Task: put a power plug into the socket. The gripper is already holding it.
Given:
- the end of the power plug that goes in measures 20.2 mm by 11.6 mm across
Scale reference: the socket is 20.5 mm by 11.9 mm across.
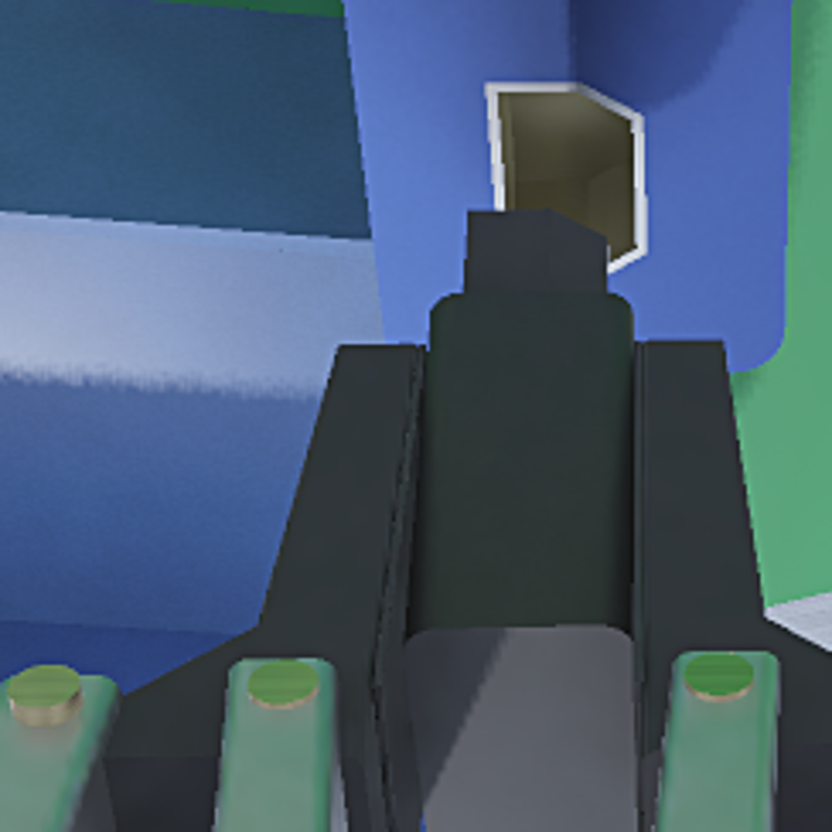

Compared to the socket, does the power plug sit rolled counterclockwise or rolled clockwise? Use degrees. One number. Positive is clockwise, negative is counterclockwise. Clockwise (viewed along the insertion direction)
0
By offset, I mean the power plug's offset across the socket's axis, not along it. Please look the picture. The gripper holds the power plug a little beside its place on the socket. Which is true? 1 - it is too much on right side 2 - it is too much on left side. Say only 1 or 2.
2
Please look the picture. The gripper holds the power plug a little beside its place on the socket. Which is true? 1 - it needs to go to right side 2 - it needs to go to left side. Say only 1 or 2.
1
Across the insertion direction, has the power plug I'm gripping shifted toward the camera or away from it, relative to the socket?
It has shifted away from the camera.
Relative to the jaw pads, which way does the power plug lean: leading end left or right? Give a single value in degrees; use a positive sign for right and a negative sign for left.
0
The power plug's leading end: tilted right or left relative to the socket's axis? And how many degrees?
0°
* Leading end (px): (543, 300)
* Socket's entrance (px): (569, 186)
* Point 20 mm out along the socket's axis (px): (565, 328)
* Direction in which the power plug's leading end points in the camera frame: [-0.04, -0.72, 0.69]
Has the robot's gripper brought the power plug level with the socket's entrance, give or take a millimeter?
No
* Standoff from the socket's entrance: 14.5 mm
